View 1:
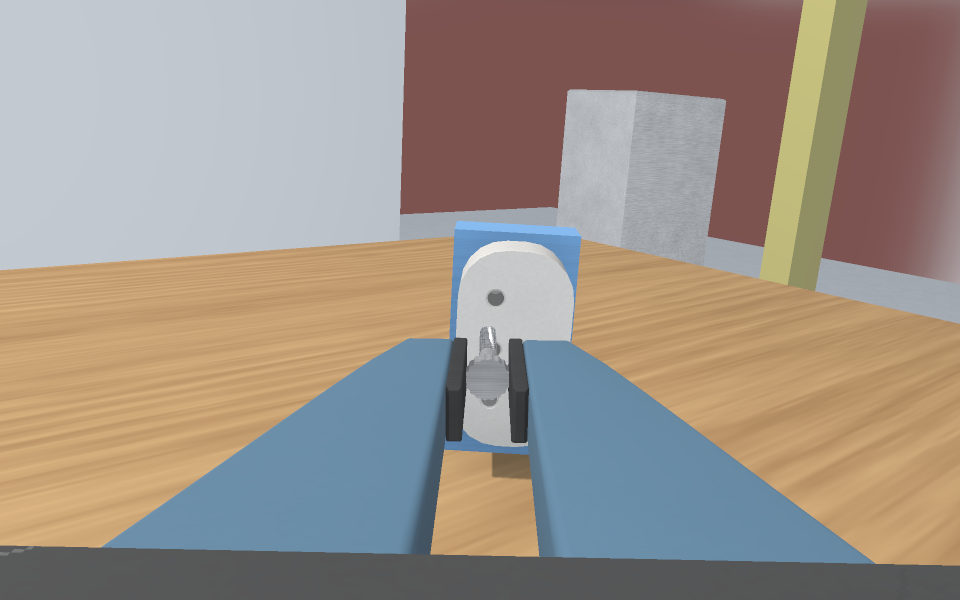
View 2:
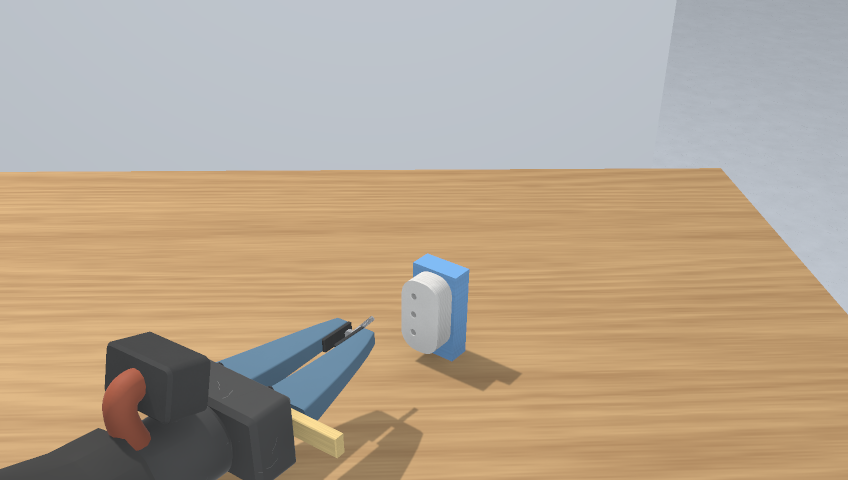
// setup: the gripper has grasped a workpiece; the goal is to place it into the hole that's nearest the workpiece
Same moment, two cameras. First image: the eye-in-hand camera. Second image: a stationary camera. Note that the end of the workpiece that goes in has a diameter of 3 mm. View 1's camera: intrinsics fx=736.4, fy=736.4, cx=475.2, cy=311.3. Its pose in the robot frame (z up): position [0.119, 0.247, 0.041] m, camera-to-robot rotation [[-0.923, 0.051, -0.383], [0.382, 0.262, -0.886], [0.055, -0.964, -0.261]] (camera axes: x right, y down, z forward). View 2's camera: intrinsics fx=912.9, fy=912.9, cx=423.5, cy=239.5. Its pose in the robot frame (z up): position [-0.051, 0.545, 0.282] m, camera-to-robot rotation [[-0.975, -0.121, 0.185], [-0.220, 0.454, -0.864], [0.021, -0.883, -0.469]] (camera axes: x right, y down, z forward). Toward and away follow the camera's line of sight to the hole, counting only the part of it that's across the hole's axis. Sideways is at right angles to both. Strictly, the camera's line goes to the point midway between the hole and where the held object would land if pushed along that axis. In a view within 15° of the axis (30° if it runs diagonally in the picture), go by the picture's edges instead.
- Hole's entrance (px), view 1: (495, 298)
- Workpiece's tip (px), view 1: (488, 332)
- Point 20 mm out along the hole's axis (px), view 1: (496, 322)
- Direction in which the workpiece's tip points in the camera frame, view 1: [0.02, -0.35, 0.94]
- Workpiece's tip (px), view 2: (372, 318)
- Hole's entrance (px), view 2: (413, 296)
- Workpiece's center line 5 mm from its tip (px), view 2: (366, 322)
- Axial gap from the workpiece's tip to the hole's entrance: 36 mm
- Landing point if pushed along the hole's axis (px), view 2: (411, 292)
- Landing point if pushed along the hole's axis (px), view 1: (488, 287)

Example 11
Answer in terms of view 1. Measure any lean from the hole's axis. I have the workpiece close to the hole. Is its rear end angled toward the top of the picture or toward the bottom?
Bottom

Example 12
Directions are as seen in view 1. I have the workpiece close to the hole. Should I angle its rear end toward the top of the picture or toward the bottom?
Top

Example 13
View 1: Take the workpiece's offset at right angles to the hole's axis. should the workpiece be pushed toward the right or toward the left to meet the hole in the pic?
toward the right

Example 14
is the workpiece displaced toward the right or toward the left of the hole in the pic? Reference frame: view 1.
toward the left

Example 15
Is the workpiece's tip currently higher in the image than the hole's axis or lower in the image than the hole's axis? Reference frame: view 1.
Higher

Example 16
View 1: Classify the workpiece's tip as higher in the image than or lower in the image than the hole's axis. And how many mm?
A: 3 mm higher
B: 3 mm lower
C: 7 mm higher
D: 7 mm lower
A

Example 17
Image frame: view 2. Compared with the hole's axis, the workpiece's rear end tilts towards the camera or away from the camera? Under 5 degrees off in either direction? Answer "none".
none

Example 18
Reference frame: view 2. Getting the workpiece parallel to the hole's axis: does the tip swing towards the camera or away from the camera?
Away
